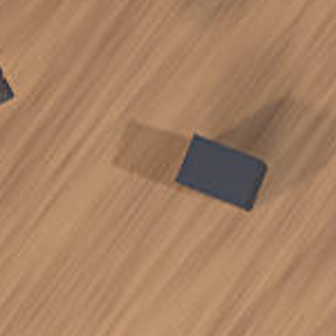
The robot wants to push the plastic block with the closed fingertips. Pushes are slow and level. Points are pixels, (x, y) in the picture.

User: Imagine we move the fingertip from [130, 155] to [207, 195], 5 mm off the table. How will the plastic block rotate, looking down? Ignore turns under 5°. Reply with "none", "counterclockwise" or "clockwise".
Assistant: counterclockwise
